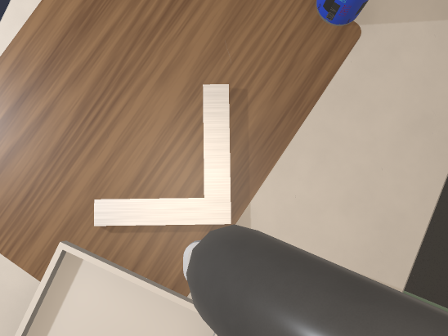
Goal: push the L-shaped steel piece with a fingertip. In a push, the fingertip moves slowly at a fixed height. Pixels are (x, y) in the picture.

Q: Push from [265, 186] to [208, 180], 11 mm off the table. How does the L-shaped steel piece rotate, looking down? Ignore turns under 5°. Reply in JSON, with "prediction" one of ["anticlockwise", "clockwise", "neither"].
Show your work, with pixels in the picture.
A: In the picture, it goes mostly left.
The center of mass is at [187, 179].
The push's line passes through the center of mass.
Pushing left, through the center of mass, slides it with almost no turn.
Answer: {"prediction": "neither"}
